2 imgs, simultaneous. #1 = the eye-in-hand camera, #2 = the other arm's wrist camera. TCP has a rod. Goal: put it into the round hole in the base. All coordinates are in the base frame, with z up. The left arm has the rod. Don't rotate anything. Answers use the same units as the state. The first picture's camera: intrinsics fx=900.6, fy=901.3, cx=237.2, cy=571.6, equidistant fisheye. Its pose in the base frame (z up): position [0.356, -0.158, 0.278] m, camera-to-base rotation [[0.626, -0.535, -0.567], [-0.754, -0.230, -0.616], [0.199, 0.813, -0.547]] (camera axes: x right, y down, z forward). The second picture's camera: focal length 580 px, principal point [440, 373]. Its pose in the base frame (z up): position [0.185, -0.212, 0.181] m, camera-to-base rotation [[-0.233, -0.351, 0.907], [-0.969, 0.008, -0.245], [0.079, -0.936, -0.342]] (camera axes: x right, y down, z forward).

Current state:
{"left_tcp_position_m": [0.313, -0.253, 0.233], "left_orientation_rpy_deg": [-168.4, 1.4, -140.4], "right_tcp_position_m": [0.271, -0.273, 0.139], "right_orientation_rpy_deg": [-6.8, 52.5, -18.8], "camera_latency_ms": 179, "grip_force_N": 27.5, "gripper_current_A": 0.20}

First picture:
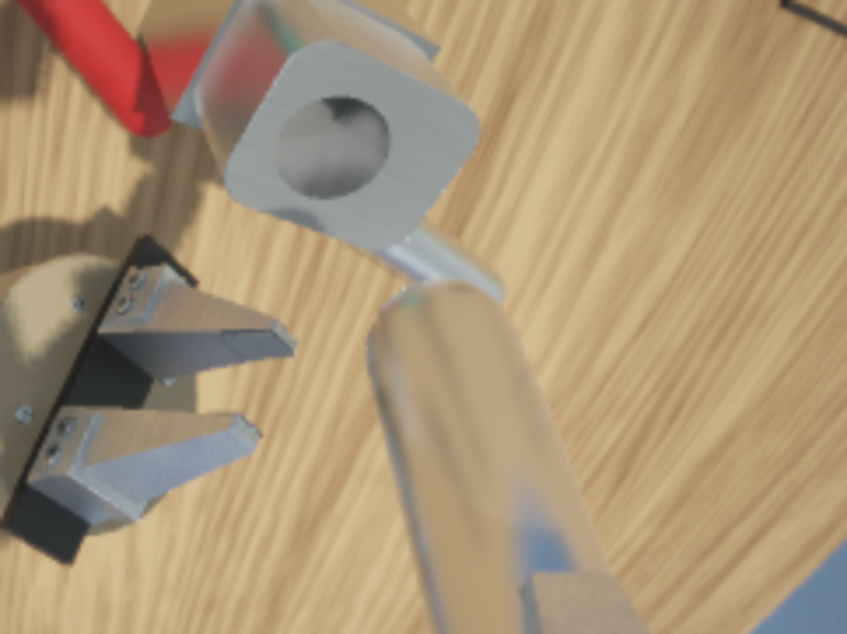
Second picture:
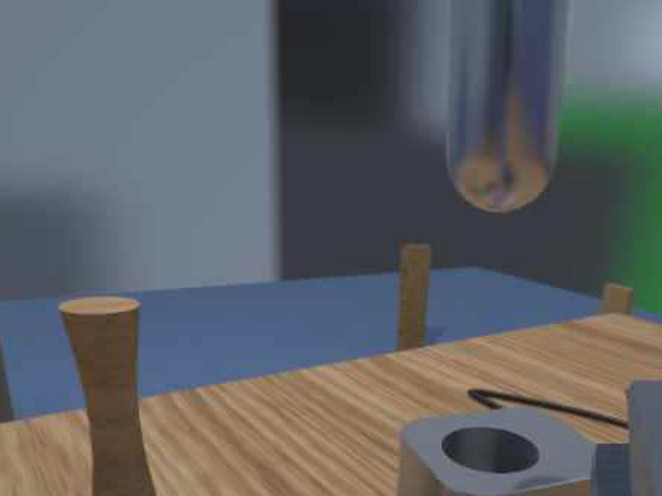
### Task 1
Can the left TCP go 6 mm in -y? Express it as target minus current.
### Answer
[0.000, -0.006, 0.000]

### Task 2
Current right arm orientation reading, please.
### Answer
[-6.8, 52.5, -18.8]

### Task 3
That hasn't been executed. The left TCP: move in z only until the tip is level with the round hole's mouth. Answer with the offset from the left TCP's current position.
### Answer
[0.000, 0.000, -0.061]
